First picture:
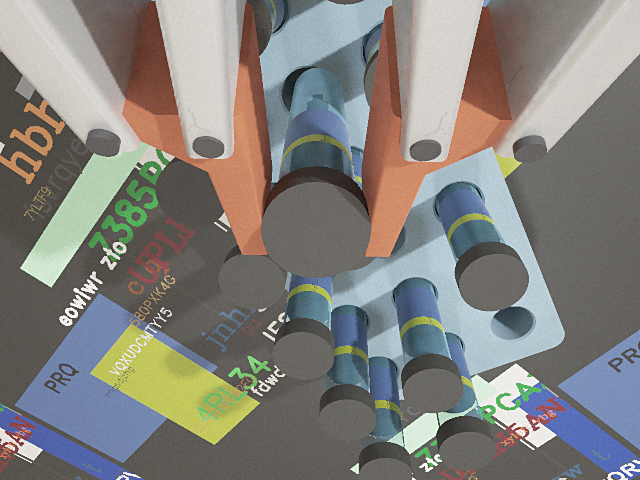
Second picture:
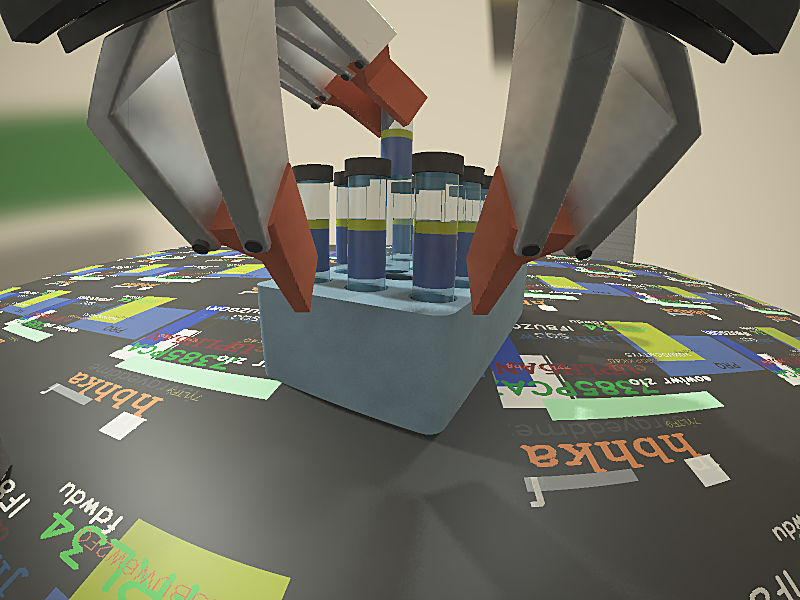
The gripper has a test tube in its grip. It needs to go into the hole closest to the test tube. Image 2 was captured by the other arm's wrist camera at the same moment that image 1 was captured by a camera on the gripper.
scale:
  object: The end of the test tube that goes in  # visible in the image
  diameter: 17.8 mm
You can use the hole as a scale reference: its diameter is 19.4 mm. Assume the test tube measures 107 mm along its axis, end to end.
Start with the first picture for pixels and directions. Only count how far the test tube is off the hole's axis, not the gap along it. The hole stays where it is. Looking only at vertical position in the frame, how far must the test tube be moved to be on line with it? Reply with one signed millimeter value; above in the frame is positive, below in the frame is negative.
-1.6 mm
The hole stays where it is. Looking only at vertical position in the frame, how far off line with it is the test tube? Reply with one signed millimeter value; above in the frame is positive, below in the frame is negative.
+1.6 mm
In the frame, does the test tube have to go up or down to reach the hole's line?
It has to go down in the frame.
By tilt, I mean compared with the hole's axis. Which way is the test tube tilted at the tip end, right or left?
Left
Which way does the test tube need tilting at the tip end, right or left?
Right
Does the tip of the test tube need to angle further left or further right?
Further right
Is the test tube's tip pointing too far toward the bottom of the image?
No
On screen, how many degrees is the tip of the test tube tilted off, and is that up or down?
2°, up
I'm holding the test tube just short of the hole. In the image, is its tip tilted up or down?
Up
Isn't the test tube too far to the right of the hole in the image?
Yes
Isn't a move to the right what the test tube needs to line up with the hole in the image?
No
